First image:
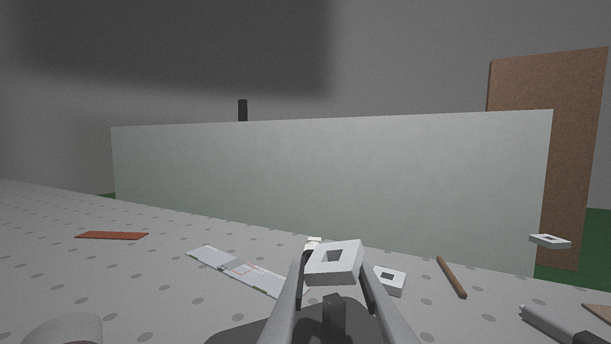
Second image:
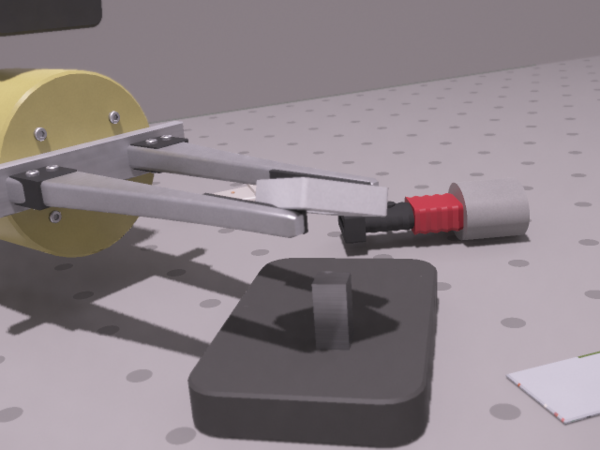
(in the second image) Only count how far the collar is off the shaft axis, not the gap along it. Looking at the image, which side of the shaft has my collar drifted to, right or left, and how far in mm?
Left, 2 mm

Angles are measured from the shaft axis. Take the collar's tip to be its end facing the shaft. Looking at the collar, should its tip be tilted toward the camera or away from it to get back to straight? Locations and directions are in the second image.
away

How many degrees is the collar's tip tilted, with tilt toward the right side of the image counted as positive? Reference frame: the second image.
-7.9°
